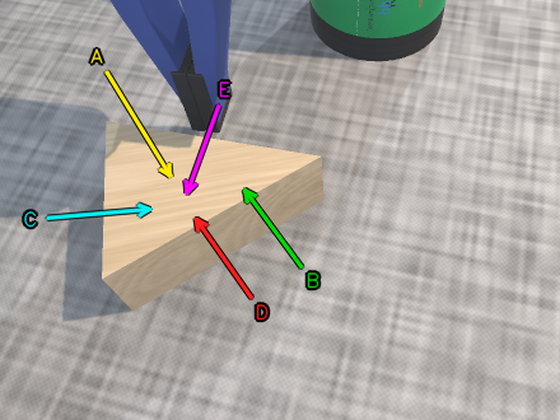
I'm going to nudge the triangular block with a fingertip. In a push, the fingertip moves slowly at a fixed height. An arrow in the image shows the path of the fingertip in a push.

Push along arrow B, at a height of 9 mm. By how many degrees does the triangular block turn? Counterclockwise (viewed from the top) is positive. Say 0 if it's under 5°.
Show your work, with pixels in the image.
The push goes from (301, 266) to (245, 190).
In the image, it goes mostly up.
The center of mass is at (188, 202). Projected to the push's height, it's at (192, 210).
The push's line passes right of the center of mass.
Pushing up, right of the center of mass, turns it counterclockwise.
Answer: 35
